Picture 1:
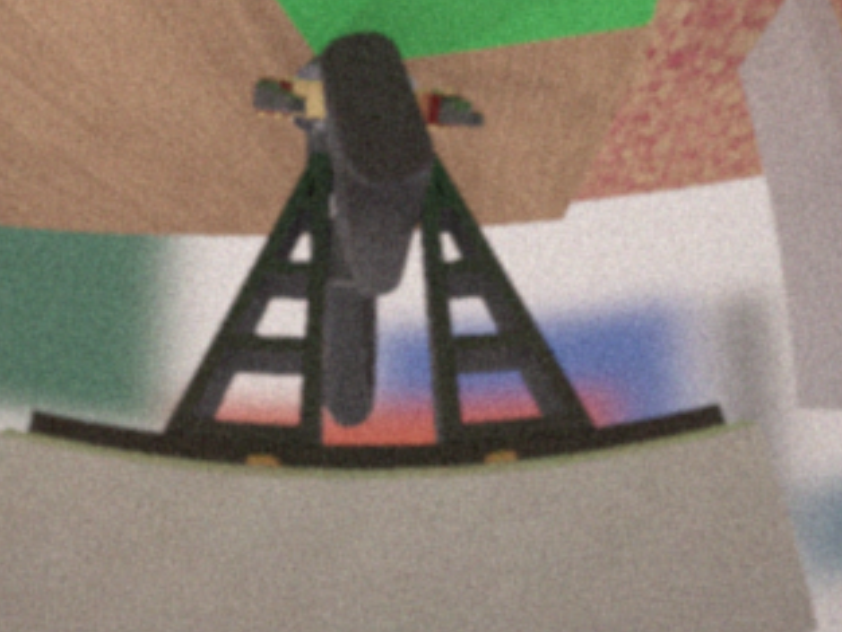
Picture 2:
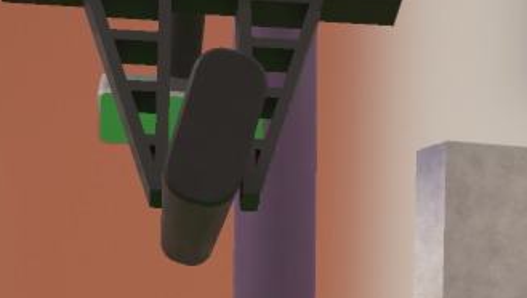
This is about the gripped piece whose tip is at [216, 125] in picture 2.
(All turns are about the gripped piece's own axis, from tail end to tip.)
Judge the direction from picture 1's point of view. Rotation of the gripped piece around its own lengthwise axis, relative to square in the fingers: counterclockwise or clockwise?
counterclockwise
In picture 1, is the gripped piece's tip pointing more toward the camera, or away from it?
away
